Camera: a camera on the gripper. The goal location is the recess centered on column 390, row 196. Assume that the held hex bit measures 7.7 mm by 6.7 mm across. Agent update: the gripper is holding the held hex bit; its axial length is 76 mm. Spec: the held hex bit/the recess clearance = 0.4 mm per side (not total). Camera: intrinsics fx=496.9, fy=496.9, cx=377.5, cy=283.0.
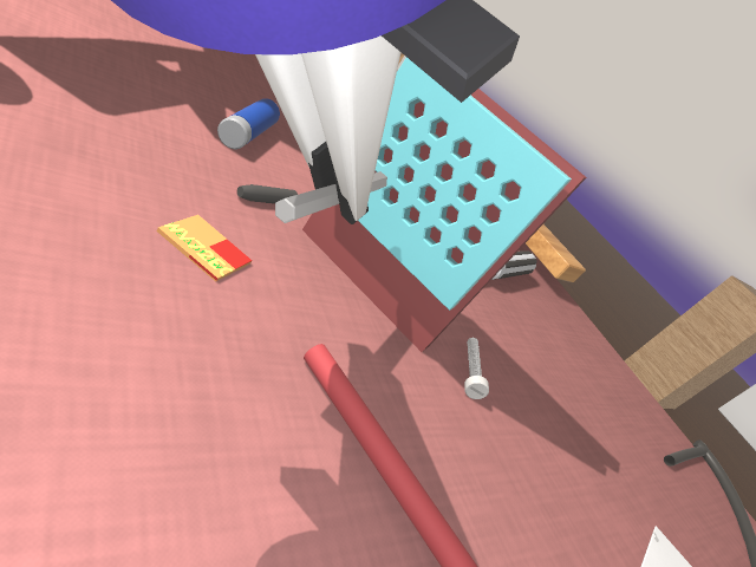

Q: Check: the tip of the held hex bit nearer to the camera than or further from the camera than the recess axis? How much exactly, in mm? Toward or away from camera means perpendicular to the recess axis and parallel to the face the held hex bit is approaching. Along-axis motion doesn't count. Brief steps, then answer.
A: Tip at x=380, y=180, recess at x=390, y=196
Gap along the axis ≈ 11.1 mm
Pushed straight in, it lands at x=392, y=179
Its miss has a component of 3.3 px nearer to the camera
Scale that way ≈ 1.96 px/mm
Offset = 3.3 / 1.96 = 1.7 mm
Final answer: 1.7 mm nearer

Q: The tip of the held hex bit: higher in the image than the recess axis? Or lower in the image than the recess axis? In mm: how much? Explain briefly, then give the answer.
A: Tip at x=380, y=180, recess at x=390, y=196
Gap along the axis ≈ 11.1 mm
Pushed straight in, it lands at x=392, y=179
Its miss has a component of 16.2 px toward the top of the picture
Scale that way ≈ 2.26 px/mm
Offset = 16.2 / 2.26 = 7.2 mm
Final answer: 7.2 mm higher

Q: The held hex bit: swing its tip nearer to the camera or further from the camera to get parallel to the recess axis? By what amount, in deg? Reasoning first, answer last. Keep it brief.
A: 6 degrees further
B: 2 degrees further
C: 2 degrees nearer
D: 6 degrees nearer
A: If it were straight, the held hex bit would be seen about 29° from end-on
It's seen about 23° from end-on
Its tail end leans 29 - 23 = 6° nearer to the camera, so its tip points further from the camera
Final answer: D
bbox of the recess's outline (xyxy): [382, 187, 397, 205]
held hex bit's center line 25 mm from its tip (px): x=356, y=188
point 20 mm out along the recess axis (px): x=367, y=198
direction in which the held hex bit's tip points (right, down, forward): [0.37, -0.30, 0.88]
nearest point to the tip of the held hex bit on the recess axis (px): x=378, y=197
